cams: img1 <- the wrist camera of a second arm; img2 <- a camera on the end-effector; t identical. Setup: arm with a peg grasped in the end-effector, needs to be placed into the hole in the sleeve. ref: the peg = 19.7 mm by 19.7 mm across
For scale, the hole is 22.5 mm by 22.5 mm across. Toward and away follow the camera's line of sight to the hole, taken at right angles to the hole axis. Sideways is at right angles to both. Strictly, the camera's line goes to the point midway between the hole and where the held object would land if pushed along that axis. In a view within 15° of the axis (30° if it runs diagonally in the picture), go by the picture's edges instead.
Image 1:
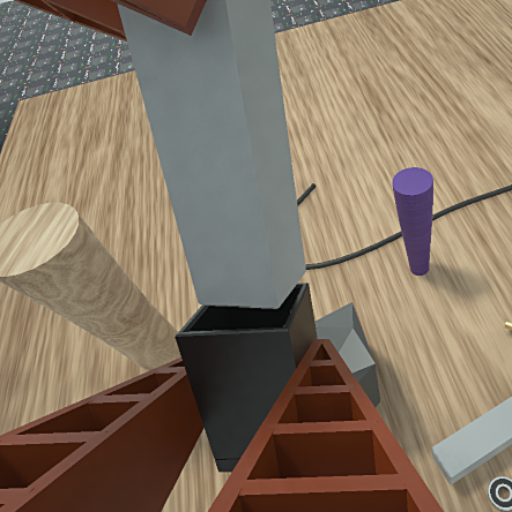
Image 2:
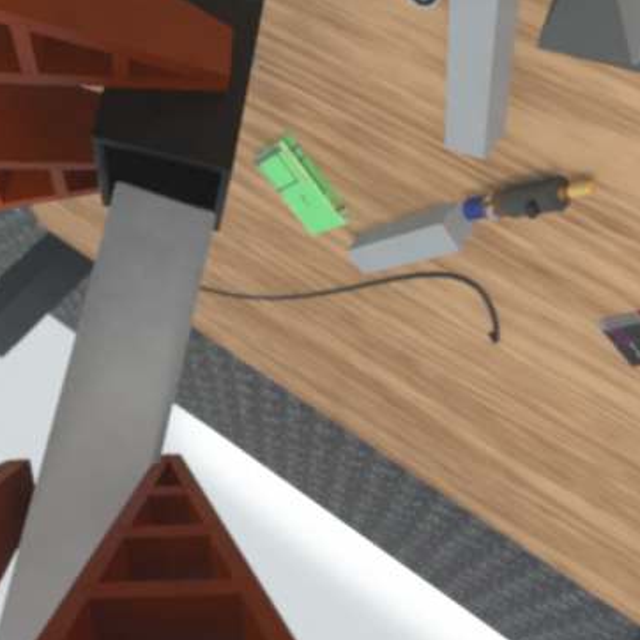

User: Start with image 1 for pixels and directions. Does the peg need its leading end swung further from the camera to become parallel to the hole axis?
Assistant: no
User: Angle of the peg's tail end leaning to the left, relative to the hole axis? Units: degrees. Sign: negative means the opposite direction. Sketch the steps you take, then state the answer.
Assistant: Leading end at (256, 289)
50 mm back along its center line: (212, 63)
If it were straight, that would be at (207, 63)
The difference has a component of 4.1 px to the right
At about 5.32 px/mm, that's 4.1 / 5.32 = 0.8 mm
Its tail end leans asin(0.8 / 50) = 1° that way, so its leading end points to the left
=> -1
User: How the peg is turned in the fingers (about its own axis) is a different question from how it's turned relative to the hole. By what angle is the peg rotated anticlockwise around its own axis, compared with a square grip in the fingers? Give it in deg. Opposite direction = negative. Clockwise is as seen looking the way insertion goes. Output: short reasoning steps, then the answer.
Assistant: Across its leading end, its midline runs from (222, 288) to (290, 291)
Square in the fingers, that would run from (218, 294) to (293, 285)
So it's rolled about 21° clockwise
=> -21
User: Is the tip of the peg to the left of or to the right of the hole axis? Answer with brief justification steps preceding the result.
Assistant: Leading end at (256, 289), hole at (248, 305)
Gap along the axis ≈ 4.2 mm
Pushed straight in, it lands at (259, 304)
Its miss has a component of 11.3 px to the right
Scale that way ≈ 4.11 px/mm
Offset = 11.3 / 4.11 = 2.7 mm
=> right
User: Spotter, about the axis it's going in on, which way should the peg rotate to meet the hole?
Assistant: Counterclockwise
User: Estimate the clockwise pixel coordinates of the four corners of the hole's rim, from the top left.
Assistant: (220, 289), (300, 285), (282, 325), (186, 330)
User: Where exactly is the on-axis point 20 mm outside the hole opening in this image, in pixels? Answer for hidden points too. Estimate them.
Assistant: (231, 230)
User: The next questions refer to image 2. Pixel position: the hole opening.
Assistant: (161, 190)
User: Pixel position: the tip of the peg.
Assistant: (160, 215)
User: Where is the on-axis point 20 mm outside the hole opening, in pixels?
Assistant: (142, 280)
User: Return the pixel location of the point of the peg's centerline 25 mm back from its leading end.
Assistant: (132, 329)
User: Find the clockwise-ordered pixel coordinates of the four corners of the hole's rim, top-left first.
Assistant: (102, 145), (221, 174), (211, 227), (109, 204)
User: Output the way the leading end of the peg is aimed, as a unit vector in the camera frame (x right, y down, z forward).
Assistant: [0.19, -0.96, 0.21]
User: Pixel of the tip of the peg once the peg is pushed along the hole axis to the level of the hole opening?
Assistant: (164, 197)
